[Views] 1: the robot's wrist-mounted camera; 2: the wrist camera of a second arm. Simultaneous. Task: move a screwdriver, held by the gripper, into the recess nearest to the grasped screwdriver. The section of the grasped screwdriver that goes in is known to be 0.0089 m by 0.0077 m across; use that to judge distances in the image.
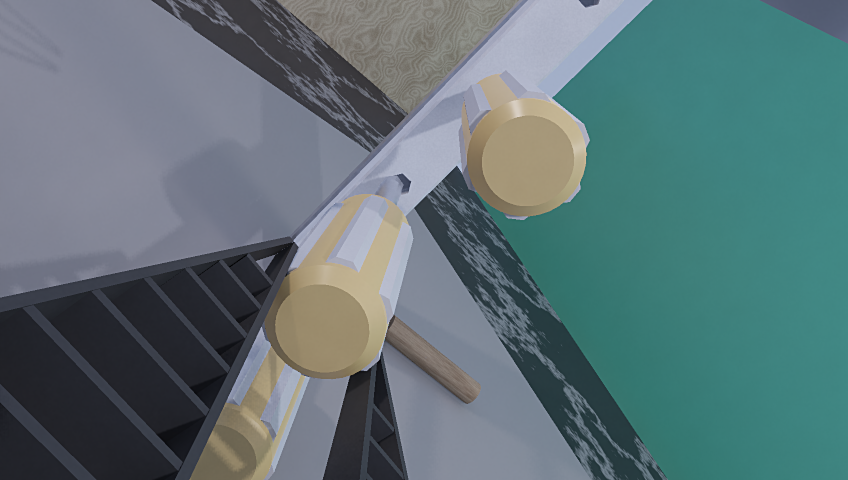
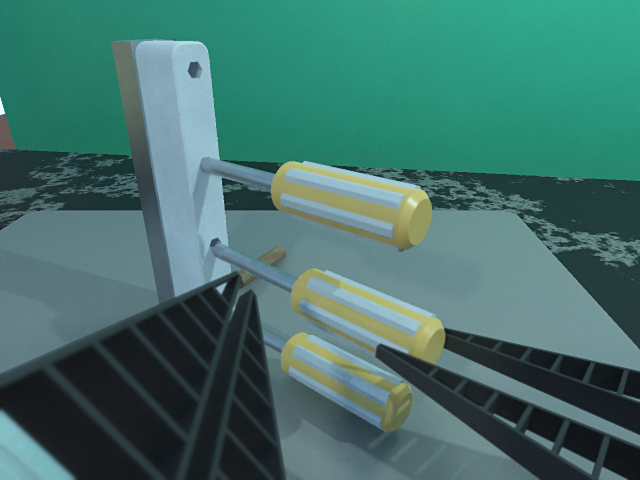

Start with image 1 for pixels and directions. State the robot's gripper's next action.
Roll the screwdriver 10° anticlockwise, as seen from its rear end. Shift the screwdriver 2.5 mm to the right and 0.8 mm toward the bottom of the picture. Then push it straight in.

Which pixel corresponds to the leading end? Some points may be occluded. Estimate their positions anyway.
[392, 185]

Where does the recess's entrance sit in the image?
[399, 184]

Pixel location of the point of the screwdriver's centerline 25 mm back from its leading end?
[385, 199]

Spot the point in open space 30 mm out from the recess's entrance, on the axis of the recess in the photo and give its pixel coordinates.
[394, 203]

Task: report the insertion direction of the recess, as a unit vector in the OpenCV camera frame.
[0.02, -0.29, 0.96]

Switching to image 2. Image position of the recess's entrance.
[215, 244]

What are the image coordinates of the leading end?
[217, 249]

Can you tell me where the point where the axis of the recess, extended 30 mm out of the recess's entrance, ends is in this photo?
[248, 258]

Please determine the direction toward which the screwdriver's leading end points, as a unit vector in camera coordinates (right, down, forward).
[-0.74, -0.28, 0.62]

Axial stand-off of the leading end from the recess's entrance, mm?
4.5 mm

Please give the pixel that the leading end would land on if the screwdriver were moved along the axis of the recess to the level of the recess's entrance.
[212, 247]

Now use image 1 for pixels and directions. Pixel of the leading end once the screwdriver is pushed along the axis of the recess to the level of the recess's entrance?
[393, 182]
